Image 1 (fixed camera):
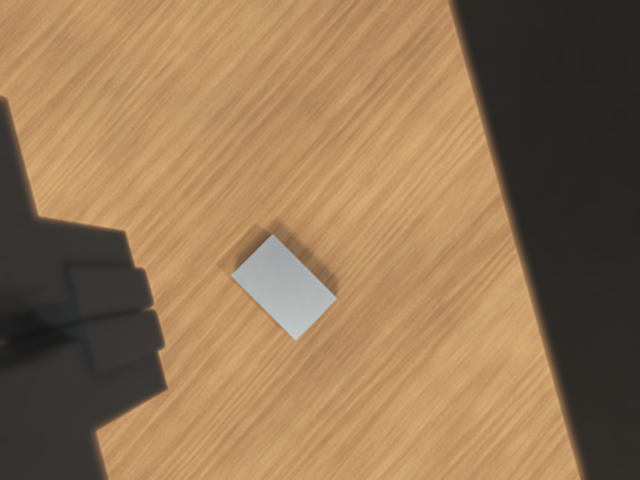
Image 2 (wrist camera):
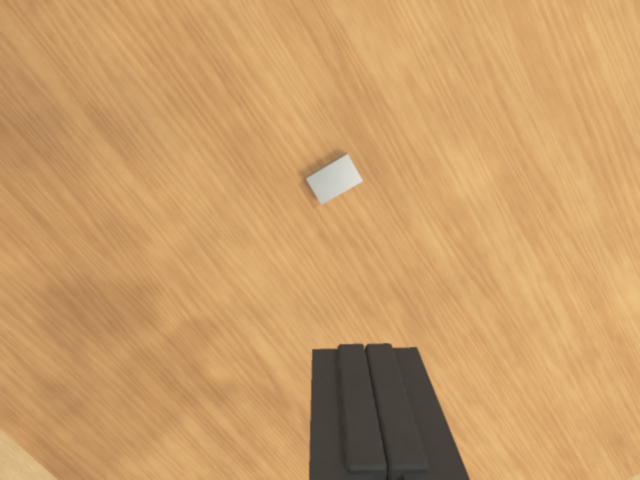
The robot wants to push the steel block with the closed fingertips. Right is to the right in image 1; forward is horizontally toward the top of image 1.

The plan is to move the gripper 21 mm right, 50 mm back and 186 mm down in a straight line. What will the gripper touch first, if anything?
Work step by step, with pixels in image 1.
Path of the gripper's tip: [115, 318] to [292, 436]
Height above the table: 203 mm to 16 mm
Nothing is in the way.
Answer: Nothing
